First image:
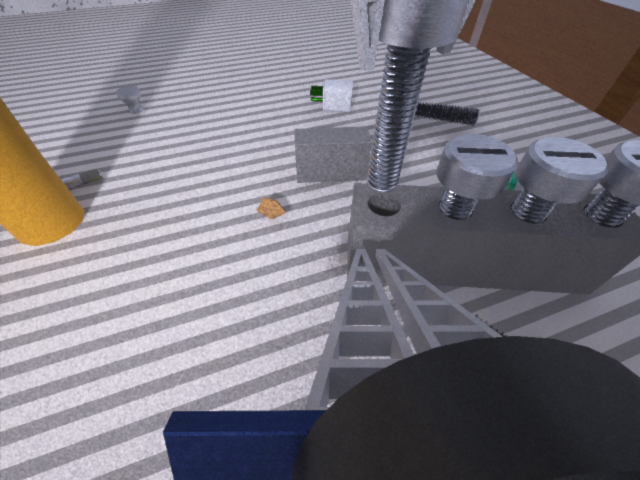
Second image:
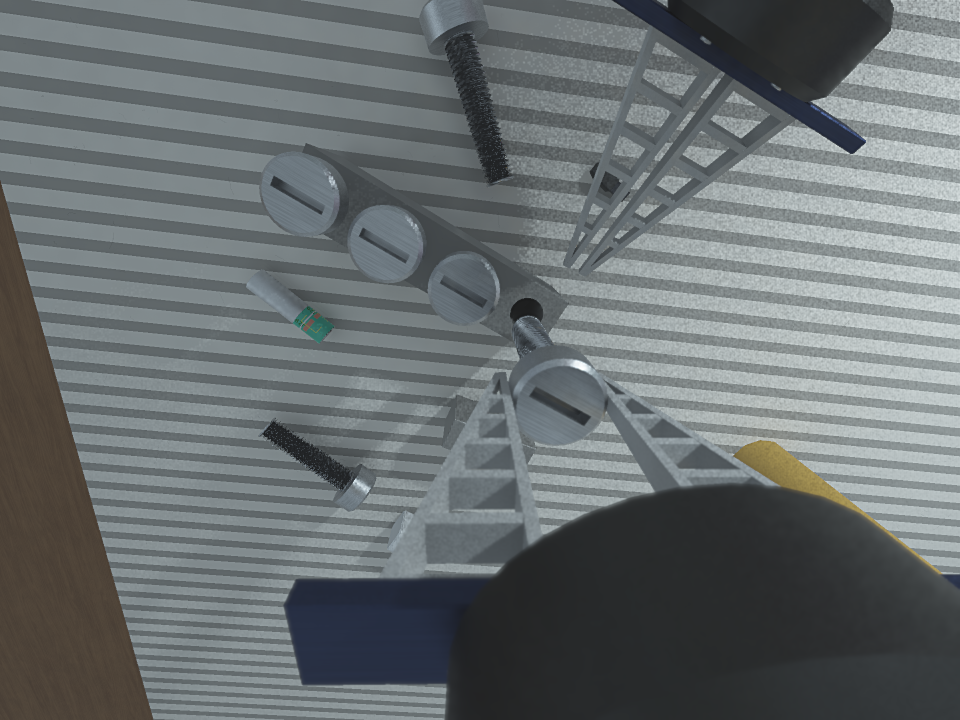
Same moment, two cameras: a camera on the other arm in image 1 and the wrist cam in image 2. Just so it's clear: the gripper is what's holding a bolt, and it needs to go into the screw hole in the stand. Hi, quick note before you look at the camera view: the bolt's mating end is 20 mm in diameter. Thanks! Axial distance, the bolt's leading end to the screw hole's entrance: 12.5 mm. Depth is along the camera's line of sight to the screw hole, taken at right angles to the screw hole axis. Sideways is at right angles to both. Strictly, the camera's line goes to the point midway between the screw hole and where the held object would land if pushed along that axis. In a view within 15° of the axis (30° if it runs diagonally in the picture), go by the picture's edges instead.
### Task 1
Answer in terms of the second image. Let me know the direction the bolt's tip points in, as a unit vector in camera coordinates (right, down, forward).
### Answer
[-0.02, -0.36, 0.93]
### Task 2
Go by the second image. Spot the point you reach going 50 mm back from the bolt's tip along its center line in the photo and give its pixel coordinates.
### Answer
(539, 359)
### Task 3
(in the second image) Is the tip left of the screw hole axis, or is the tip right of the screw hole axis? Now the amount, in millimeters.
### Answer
Left, 4.0 mm
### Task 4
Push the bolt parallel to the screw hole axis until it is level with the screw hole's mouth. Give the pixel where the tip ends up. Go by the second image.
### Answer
(524, 325)
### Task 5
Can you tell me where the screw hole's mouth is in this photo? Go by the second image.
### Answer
(526, 314)
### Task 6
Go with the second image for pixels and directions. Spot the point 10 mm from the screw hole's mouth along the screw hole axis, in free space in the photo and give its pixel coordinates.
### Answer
(528, 318)
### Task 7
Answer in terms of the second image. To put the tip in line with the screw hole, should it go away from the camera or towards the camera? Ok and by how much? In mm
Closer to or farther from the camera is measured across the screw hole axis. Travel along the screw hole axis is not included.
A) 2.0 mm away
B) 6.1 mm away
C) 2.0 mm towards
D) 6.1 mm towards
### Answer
D
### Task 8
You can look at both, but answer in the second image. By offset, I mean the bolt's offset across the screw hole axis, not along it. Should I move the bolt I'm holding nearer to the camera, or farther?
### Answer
I should move it nearer.
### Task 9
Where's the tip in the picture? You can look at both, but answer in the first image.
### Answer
(382, 182)
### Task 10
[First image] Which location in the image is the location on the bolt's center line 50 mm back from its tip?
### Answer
(397, 106)
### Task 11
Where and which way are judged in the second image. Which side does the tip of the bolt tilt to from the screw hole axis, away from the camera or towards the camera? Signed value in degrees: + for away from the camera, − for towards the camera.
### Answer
0
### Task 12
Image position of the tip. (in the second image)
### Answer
(527, 330)
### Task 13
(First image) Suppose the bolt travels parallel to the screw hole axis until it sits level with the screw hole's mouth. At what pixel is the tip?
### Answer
(379, 197)
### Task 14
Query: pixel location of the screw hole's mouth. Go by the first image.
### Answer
(384, 204)
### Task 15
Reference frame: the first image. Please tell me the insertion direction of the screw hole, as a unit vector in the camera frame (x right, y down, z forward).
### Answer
[0.00, 0.65, 0.76]
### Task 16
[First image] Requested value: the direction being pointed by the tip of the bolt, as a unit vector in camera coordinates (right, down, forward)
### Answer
[0.00, 0.65, 0.76]
